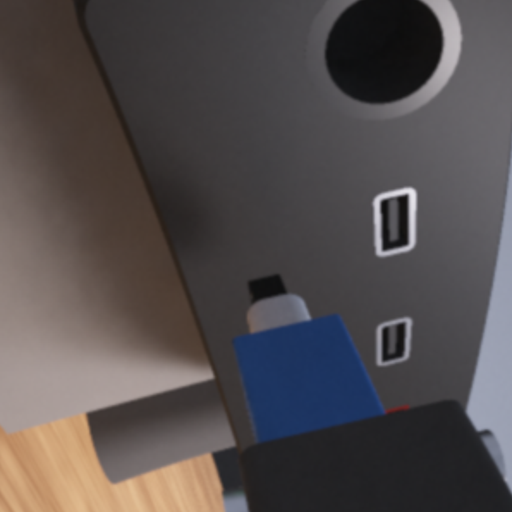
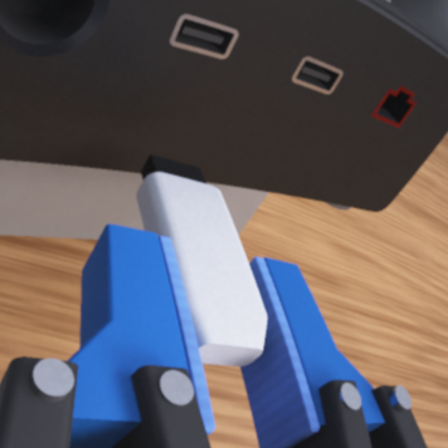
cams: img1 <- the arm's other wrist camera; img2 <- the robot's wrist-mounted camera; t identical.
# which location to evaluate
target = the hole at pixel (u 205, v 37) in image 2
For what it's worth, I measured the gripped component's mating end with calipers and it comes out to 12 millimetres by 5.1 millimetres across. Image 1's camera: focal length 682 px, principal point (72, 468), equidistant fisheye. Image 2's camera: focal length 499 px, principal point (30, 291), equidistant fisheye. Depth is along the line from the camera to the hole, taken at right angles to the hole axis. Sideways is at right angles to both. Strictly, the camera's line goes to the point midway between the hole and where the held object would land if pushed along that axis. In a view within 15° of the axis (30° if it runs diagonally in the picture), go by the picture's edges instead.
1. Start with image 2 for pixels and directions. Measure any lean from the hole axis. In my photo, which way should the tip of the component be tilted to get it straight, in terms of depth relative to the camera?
Toward the camera
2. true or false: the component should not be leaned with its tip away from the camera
true
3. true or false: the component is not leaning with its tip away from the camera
false
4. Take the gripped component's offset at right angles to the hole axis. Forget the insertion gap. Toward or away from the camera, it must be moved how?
Toward the camera
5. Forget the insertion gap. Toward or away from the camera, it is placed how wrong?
Too far away from the camera
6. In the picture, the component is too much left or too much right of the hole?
Too much left
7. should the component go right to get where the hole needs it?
yes
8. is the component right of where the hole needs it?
no
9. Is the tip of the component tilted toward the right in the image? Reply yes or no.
yes
